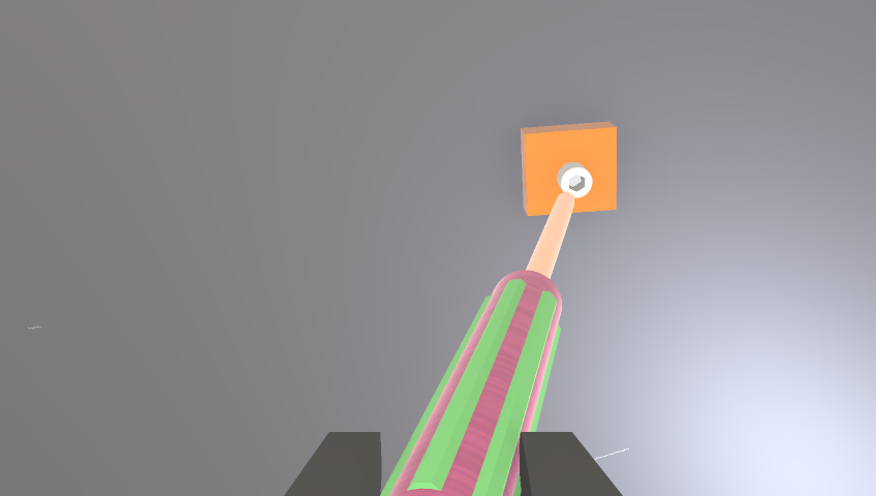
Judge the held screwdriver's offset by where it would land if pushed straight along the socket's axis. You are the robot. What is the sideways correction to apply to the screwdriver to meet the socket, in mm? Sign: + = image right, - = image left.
+5 mm
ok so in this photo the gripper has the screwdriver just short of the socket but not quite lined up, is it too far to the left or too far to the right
too far to the left
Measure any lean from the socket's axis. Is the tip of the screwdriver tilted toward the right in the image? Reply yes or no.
yes
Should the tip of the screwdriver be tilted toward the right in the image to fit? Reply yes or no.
no
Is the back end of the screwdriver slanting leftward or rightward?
It slants leftward.
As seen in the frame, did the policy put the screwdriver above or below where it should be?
Below
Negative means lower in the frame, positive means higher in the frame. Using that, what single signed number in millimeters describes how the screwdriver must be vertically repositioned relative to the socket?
+2 mm
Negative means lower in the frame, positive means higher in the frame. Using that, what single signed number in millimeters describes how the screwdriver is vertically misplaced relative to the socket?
-2 mm
